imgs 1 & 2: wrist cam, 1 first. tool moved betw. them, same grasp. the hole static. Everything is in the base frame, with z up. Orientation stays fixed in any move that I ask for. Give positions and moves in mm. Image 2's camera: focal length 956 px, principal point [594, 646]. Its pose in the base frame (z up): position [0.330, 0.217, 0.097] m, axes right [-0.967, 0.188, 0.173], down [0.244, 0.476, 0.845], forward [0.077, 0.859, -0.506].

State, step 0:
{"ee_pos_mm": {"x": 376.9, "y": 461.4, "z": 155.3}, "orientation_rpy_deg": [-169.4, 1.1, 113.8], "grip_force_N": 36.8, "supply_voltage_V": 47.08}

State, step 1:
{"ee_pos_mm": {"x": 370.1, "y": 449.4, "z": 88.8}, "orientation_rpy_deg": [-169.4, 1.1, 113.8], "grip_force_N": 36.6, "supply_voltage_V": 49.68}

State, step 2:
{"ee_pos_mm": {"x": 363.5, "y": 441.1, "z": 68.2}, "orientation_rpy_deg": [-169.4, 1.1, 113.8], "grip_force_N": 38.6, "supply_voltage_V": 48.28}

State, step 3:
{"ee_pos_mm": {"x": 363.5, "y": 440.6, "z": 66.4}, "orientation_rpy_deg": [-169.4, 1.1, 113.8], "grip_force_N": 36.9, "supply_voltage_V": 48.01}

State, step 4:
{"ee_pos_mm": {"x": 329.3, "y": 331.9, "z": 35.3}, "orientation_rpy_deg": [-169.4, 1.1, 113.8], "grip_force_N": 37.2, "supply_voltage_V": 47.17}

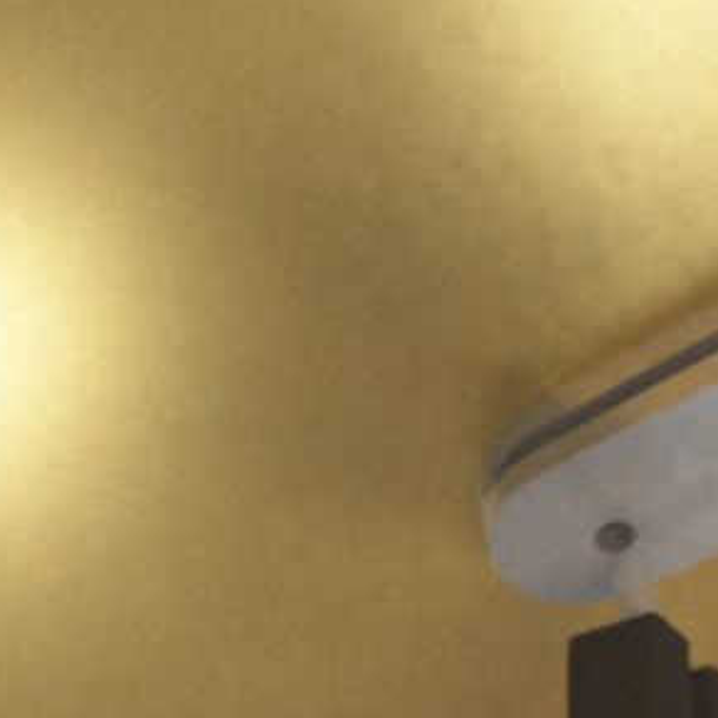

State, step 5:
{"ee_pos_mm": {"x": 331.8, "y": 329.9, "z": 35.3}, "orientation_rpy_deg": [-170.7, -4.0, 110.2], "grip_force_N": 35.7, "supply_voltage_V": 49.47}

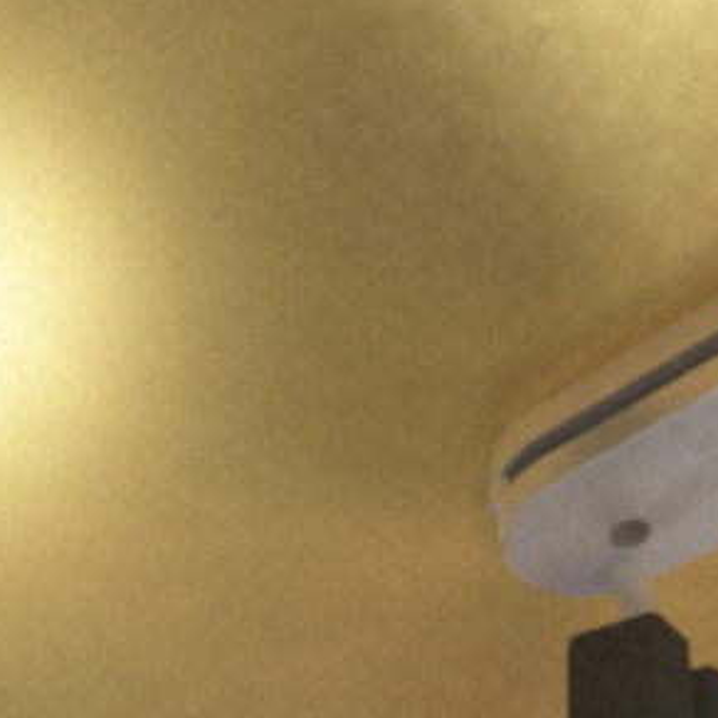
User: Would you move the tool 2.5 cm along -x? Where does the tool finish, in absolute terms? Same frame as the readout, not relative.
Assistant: {"x": 306.8, "y": 329.9, "z": 35.3}
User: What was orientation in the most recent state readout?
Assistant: [-170.7, -4.0, 110.2]
